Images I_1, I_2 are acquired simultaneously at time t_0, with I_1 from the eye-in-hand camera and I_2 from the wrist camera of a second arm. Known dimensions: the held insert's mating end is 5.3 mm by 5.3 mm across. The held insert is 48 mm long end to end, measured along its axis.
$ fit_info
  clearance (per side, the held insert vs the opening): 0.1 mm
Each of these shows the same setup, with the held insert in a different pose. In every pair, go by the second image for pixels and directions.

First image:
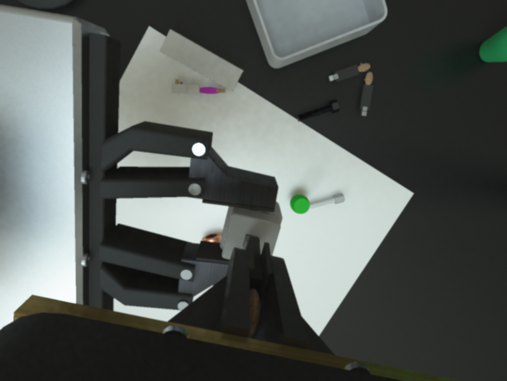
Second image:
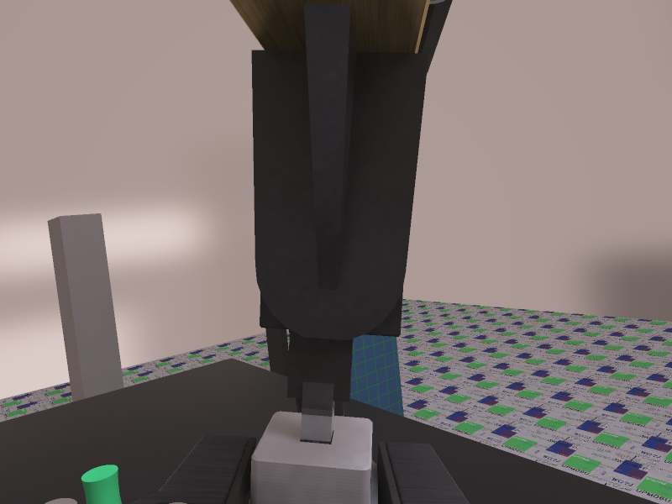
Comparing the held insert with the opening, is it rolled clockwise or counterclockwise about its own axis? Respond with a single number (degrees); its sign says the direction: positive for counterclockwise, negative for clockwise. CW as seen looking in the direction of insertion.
0
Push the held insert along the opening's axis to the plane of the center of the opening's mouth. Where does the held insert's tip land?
[317, 435]

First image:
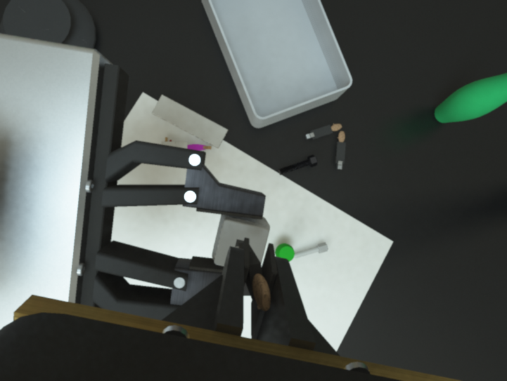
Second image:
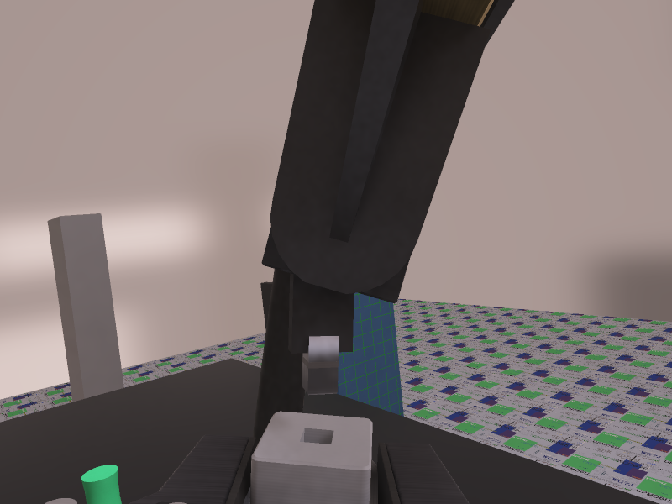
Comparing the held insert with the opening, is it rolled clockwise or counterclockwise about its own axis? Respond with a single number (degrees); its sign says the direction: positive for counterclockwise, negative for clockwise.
+20
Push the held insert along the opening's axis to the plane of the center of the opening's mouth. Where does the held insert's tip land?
[317, 435]

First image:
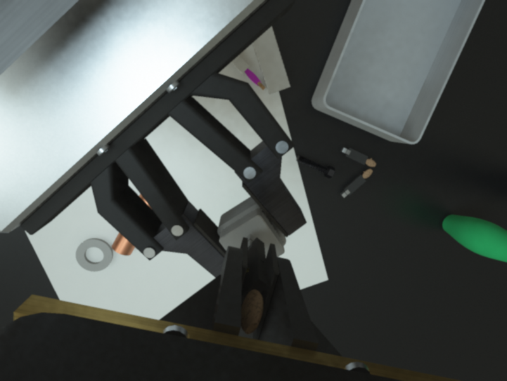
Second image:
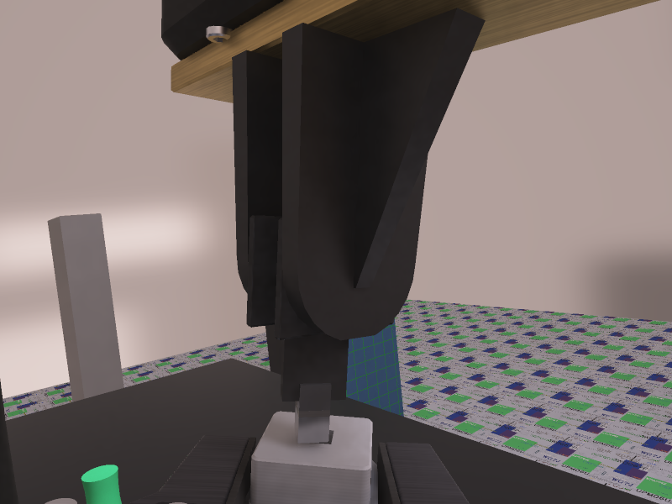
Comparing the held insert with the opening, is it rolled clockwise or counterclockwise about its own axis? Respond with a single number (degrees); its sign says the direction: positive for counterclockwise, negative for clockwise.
+16
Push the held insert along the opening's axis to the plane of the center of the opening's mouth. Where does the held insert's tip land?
[310, 441]

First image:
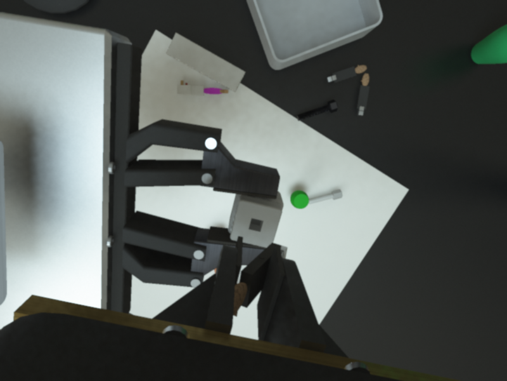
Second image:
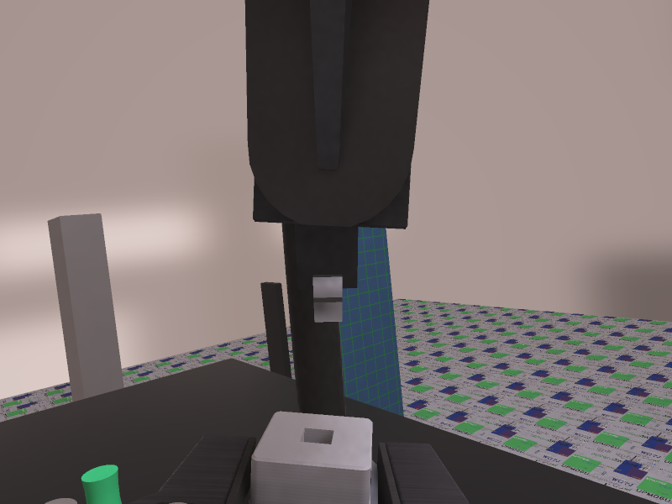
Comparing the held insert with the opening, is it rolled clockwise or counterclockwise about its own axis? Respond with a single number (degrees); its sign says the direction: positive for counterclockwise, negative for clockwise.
+6
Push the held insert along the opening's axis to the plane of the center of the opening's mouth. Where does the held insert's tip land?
[323, 414]

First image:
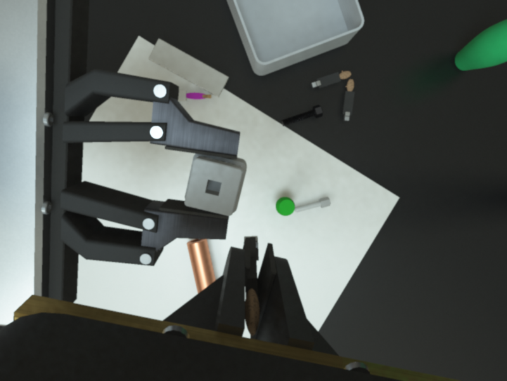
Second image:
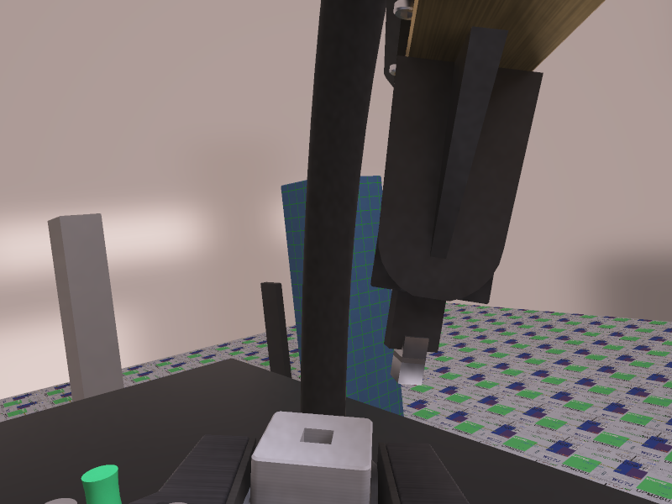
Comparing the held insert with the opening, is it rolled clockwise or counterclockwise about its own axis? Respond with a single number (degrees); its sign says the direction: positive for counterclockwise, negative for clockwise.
+17
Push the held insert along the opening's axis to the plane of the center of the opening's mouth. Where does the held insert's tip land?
[404, 402]

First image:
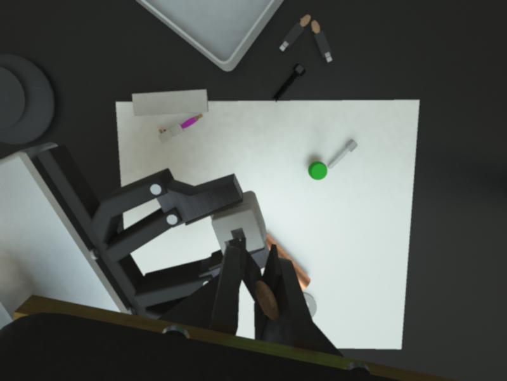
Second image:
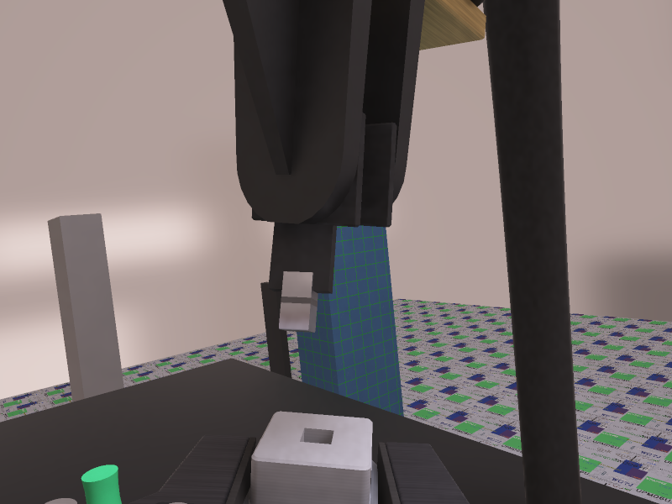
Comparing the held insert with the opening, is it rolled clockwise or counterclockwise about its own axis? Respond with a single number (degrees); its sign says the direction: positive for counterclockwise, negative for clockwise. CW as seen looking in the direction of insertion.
-6
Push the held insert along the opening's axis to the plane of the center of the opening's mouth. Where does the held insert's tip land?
[293, 435]
